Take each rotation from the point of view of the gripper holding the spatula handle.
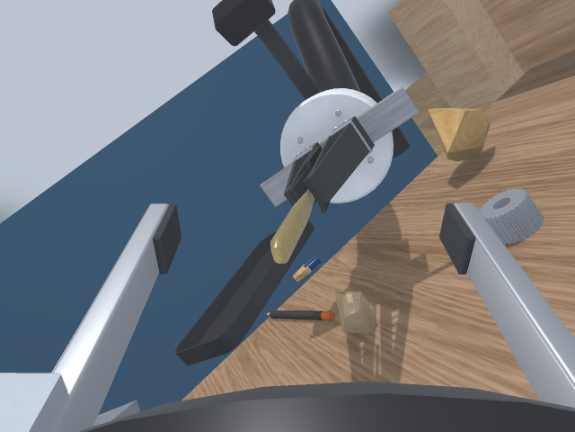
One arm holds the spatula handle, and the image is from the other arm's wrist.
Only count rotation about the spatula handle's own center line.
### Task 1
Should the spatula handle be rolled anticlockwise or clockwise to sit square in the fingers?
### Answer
Clockwise
